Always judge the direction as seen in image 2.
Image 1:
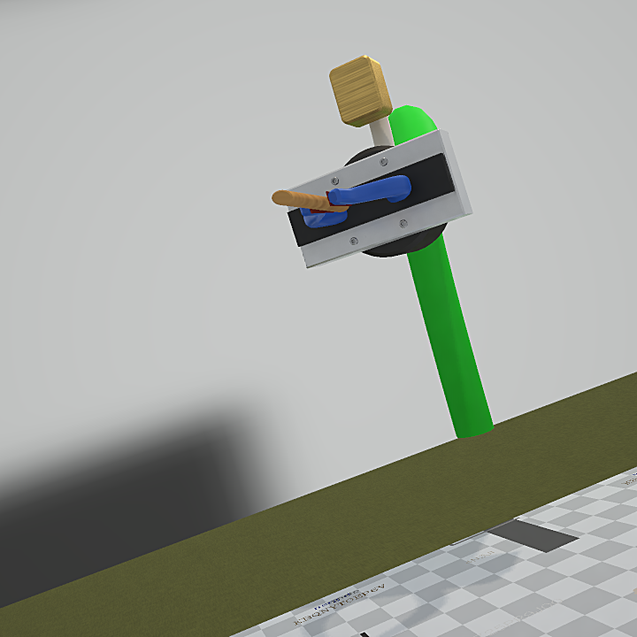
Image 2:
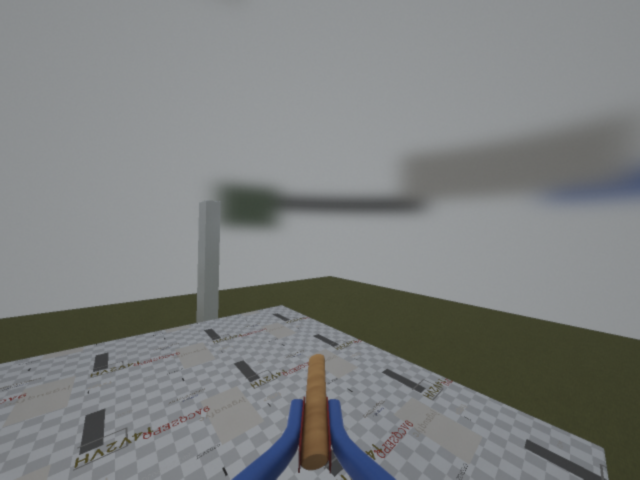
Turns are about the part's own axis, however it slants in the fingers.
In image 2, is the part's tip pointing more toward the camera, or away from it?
away
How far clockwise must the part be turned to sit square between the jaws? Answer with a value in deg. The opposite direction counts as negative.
+19
